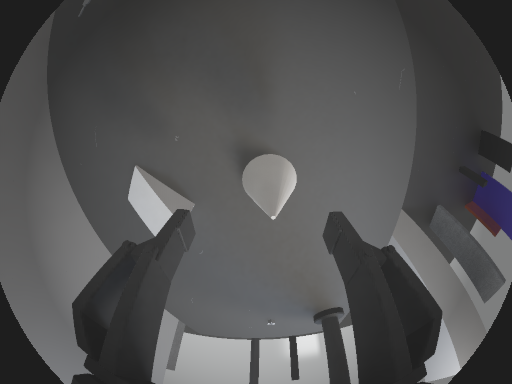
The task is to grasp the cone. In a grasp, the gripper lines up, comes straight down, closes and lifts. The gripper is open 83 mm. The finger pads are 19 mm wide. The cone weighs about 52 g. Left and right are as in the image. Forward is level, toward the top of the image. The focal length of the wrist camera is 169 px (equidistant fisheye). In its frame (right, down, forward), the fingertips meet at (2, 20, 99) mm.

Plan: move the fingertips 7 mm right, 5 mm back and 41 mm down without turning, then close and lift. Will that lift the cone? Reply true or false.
true

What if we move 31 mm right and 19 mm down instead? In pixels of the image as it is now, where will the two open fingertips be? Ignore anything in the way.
(244, 207) and (354, 207)

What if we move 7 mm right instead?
(203, 222) and (335, 224)

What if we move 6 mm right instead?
(202, 222) and (334, 223)

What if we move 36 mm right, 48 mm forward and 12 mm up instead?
(245, 149) and (405, 162)

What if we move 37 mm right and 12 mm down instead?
(251, 213) and (363, 212)

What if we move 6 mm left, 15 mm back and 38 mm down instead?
(203, 207) and (301, 209)

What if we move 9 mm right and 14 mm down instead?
(211, 210) and (330, 211)

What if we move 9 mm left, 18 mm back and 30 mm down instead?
(198, 216) and (299, 219)
